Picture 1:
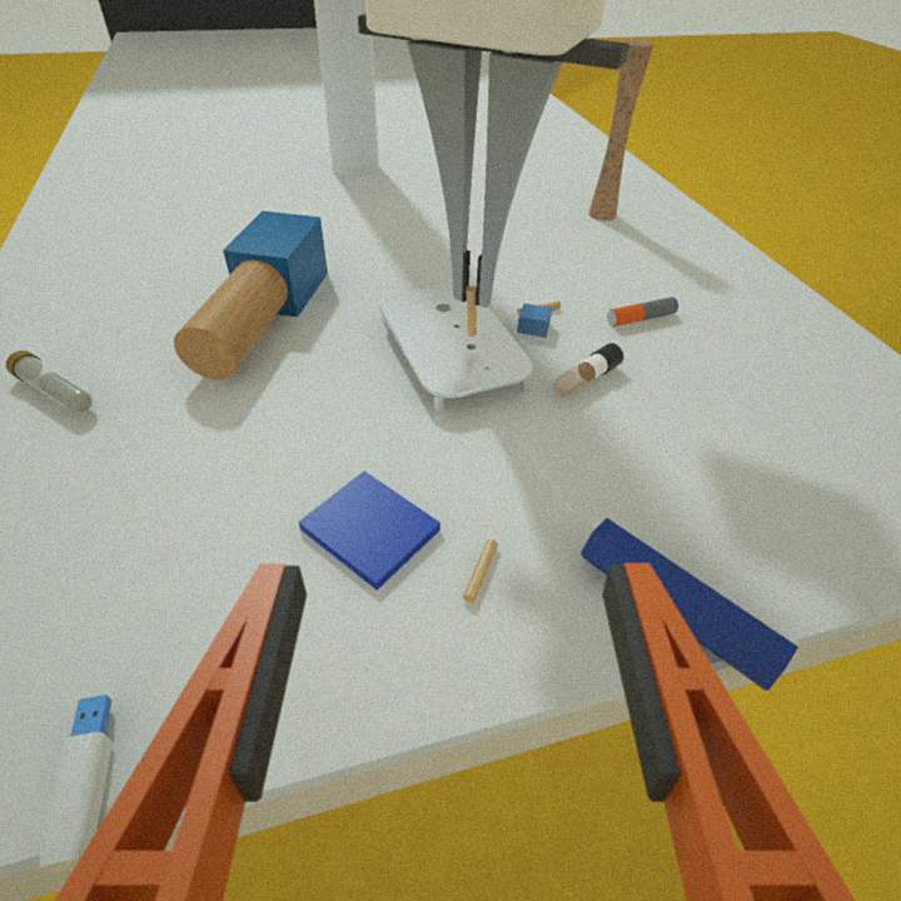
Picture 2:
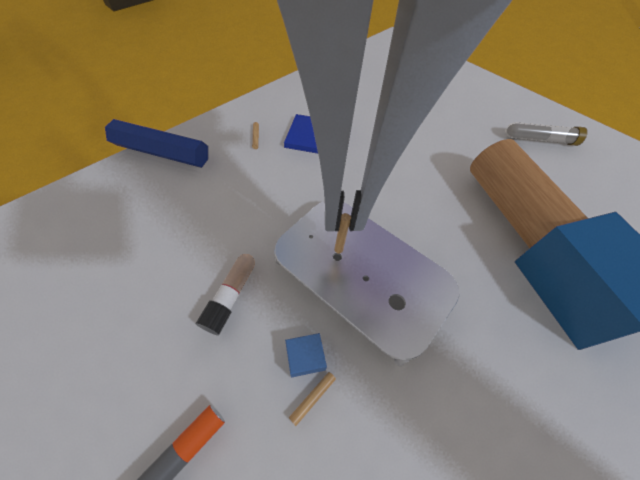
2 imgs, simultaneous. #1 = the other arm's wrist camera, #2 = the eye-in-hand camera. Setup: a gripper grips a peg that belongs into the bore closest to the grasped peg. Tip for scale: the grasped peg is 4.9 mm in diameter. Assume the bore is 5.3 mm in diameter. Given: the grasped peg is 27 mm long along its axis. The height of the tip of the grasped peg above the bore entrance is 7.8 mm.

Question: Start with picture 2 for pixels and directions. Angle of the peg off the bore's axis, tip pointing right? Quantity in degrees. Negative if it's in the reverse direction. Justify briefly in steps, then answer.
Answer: Tip at [338, 249]
20 mm back along its center line: [343, 226]
If it were straight, that would be at [342, 228]
The difference has a component of 0.8 px right
At about 2.06 px/mm, that's 0.8 / 2.06 = 0.4 mm
Its upper end leans asin(0.4 / 20) = 1° that way, so its tip points left
Final answer: -1
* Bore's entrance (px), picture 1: [471, 346]
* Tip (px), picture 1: [471, 334]
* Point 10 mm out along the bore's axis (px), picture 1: [472, 330]
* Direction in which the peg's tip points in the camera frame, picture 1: [0.03, 0.68, 0.73]
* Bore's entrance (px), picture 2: [337, 256]
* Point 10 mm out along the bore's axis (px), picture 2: [339, 247]
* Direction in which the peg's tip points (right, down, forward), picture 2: [-0.05, 0.60, 0.80]
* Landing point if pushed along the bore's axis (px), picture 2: [337, 256]
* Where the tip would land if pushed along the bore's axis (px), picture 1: [471, 346]
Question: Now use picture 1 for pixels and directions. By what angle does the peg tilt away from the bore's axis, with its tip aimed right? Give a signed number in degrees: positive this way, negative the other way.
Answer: 3
